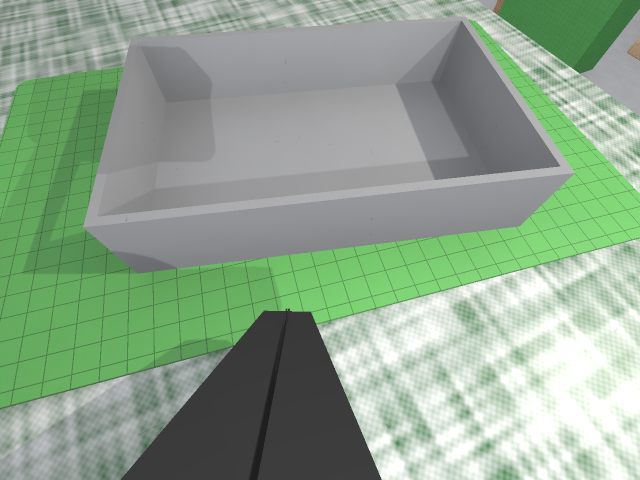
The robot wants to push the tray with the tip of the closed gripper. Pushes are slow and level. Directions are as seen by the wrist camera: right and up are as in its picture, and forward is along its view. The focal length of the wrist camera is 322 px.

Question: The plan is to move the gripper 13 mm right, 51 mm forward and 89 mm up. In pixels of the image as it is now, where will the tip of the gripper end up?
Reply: (324, 120)

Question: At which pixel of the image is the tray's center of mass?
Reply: (320, 140)

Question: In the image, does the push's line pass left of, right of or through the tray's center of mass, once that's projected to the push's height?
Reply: Through it

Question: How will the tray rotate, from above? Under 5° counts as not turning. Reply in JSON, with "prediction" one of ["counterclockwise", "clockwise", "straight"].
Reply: {"prediction": "straight"}

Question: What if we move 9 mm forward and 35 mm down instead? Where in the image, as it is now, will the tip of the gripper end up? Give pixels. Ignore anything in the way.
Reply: (290, 411)
